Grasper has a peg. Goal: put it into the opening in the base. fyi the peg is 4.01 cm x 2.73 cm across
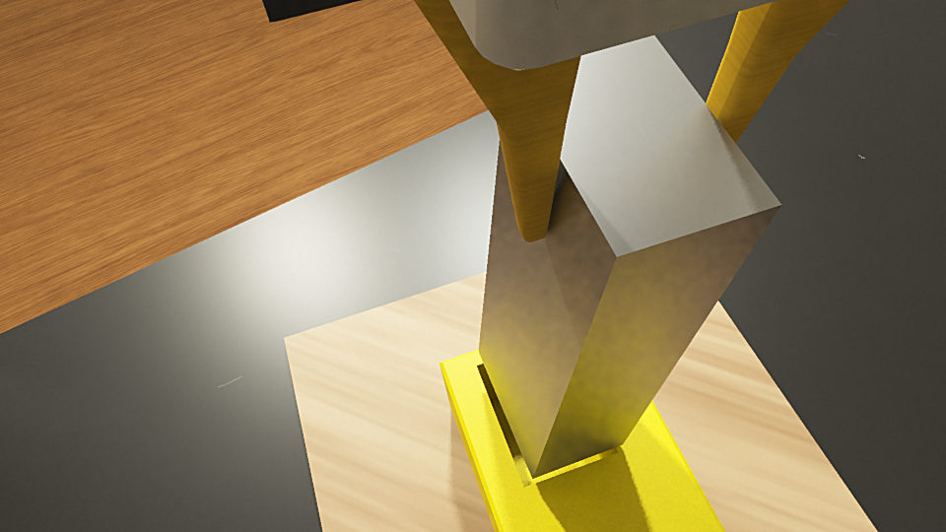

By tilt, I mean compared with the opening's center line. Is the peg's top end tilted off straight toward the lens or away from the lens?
Toward the lens, 5 degrees.

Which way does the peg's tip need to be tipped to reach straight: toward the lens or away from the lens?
Toward the lens, by 5°.

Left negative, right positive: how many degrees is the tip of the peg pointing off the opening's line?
-8°

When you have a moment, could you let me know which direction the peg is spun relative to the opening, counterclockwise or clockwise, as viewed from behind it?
Counterclockwise

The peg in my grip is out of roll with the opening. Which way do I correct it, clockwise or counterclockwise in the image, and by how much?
Clockwise, by 2°.

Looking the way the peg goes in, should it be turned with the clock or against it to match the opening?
With it

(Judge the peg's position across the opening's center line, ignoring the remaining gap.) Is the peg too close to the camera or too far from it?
Too far

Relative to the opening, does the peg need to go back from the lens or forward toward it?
Forward toward the lens, 0.6 mm.

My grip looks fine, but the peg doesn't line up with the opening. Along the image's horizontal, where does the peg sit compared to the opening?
To the right of it.

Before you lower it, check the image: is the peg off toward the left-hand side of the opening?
No
